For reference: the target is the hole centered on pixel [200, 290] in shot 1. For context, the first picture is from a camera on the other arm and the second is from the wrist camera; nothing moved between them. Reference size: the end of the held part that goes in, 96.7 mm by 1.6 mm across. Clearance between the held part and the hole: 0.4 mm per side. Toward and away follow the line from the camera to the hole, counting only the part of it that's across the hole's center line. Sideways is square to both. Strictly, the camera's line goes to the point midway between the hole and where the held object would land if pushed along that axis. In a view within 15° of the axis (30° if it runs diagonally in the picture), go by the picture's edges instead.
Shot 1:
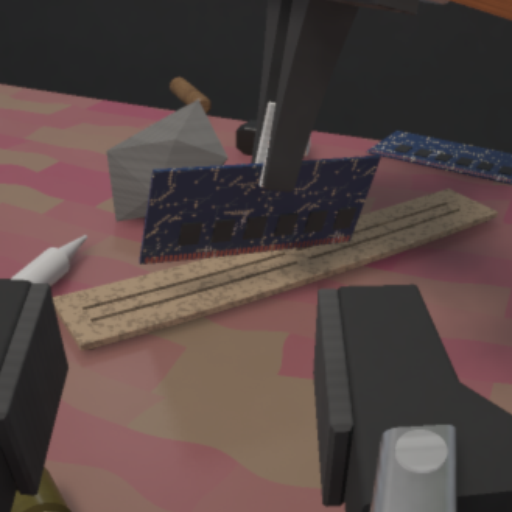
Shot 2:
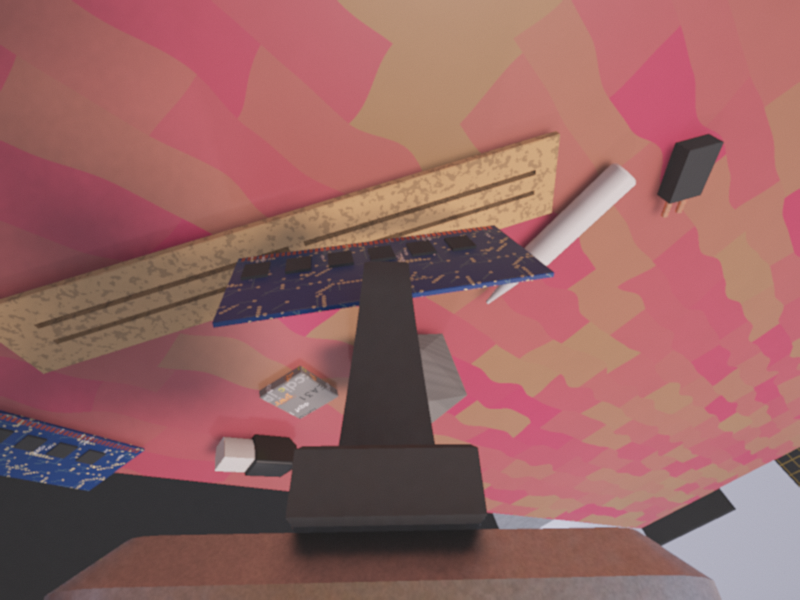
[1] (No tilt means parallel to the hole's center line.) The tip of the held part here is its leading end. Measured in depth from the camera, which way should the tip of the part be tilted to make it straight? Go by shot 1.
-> Toward the camera
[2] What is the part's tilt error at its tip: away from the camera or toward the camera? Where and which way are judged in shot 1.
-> The tip is off by 15° away from the camera.
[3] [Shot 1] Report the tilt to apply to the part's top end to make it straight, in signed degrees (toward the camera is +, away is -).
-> -15°
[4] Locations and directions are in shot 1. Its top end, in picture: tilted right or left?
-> right
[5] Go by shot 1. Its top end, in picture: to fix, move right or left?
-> left
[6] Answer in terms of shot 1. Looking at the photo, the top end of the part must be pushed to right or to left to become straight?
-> left
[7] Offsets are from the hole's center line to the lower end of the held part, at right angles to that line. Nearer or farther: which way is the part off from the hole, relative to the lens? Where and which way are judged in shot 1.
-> Farther
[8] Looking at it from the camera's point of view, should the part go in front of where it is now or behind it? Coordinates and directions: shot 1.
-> front
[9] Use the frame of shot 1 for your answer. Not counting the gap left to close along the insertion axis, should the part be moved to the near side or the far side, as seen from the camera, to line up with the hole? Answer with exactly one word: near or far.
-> near
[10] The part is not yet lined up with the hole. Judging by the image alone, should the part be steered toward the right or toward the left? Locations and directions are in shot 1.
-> Toward the left
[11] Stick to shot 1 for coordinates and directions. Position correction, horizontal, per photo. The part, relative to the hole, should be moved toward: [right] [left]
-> Left
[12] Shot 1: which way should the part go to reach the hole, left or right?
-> left
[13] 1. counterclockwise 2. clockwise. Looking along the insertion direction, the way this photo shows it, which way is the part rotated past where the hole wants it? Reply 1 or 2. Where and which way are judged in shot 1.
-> 2
